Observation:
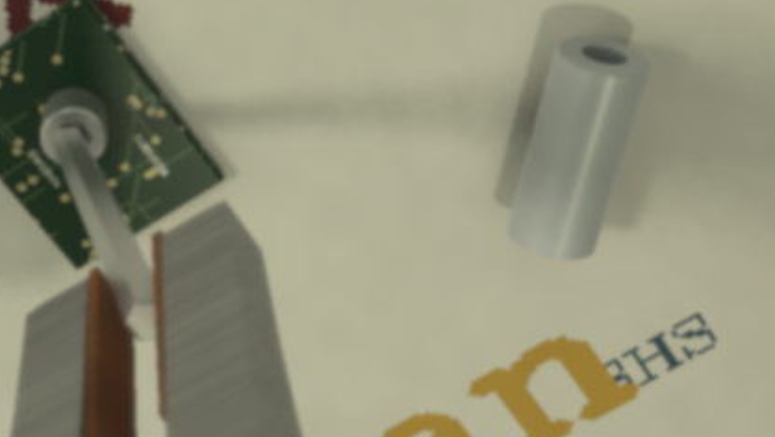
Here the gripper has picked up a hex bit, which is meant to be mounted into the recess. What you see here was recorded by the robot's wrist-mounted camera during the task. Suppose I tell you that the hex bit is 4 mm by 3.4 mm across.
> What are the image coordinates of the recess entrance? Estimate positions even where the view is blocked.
(73, 139)

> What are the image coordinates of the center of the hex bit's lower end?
(69, 142)

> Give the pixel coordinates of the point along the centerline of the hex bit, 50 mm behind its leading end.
(133, 283)

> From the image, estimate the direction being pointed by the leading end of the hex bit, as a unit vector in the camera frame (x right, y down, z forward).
[-0.15, -0.35, 0.92]

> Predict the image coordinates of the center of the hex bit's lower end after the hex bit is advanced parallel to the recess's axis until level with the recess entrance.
(69, 134)

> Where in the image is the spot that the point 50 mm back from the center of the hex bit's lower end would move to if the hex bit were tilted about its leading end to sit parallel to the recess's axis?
(56, 394)

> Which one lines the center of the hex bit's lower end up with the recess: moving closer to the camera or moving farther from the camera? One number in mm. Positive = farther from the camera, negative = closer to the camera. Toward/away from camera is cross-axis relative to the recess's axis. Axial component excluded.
0.6

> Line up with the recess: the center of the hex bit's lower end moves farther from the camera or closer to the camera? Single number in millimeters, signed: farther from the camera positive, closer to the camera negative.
0.6

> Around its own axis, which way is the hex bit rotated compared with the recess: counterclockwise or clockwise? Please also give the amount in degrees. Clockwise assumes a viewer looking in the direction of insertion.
Clockwise, 2°

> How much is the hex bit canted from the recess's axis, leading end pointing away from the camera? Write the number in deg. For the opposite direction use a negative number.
13

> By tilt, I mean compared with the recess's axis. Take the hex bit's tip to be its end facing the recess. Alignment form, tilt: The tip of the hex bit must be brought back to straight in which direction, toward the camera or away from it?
The tip must be brought back 13° toward the camera.

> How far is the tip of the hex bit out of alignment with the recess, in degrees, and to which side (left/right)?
7 degrees, left

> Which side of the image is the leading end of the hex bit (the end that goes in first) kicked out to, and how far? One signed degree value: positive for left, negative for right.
7°
